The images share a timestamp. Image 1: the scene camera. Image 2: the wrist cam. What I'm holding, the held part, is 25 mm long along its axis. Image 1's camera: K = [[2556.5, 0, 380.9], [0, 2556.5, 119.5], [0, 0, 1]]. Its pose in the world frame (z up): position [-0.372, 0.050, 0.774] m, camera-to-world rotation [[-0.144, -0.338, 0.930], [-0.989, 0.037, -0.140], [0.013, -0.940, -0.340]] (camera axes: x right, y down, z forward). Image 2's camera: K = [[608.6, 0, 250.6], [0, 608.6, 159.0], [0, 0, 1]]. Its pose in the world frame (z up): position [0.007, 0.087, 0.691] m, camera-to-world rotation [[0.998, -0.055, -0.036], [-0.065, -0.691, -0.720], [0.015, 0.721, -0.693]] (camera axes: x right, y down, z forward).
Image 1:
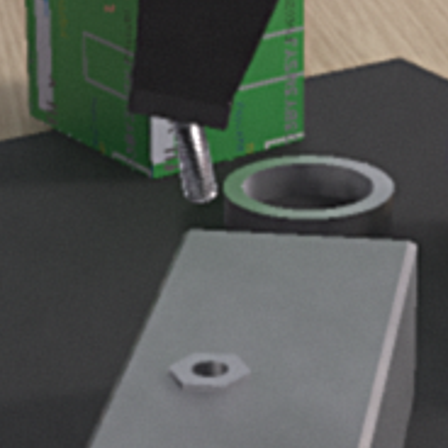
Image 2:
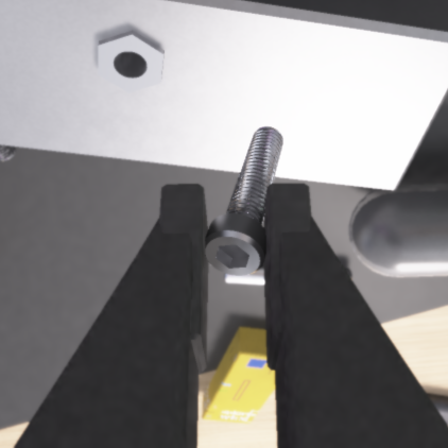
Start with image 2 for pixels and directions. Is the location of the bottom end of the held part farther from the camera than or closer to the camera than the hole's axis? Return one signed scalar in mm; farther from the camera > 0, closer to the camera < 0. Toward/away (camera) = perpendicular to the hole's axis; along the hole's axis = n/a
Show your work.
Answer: Image 2: tip at (268, 138), hole at (130, 65)
Image 1: tip at (200, 194), hole at (209, 369)
Let g be the gap along the axis, d the offset away from image 2's camera, and s the offset to the right in image 2
s ≈ 23.1 mm
In image 2 it looks 6.2 mm out along the axis: 0.62 g + 0.77 d - 0.13 s = 6.2
In image 1 it looks 27.7 mm out along the axis: 0.9 g - 0.05 d + 0.43 s = 27.7
Solving: g = 19.5 mm, d = -3.8 mm
Answer: -3.8

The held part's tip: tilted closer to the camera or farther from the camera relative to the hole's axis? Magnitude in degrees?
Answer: Farther, 6°

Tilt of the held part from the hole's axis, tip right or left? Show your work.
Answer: Tip at (268, 138)
20 mm back along its center line: (240, 230)
If it were straight, that would be at (273, 246)
The difference has a component of 35.6 px left
At about 7.79 px/mm, that's 35.6 / 7.79 = 4.6 mm
Its back end leans asin(4.6 / 20) = 13° that way, so its tip points right
Answer: Right

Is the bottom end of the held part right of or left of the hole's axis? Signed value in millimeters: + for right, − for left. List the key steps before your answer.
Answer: Tip at (268, 138), hole at (130, 65)
Gap along the axis ≈ 19.6 mm
Pushed straight in, it lands at (264, 60)
Its miss has a component of 133.6 px right
Scale that way ≈ 5.77 px/mm
Offset = 133.6 / 5.77 = 23.2 mm
Answer: 23.2
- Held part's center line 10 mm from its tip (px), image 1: (191, 141)
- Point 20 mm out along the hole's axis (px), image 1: (208, 248)
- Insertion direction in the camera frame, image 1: [-0.01, 0.94, 0.34]
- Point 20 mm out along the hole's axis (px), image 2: (114, 145)
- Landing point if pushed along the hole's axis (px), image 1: (202, 306)

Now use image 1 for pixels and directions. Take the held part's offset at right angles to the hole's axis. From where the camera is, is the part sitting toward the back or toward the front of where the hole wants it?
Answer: back

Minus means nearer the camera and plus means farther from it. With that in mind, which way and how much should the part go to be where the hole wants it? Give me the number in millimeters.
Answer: -23.4 mm
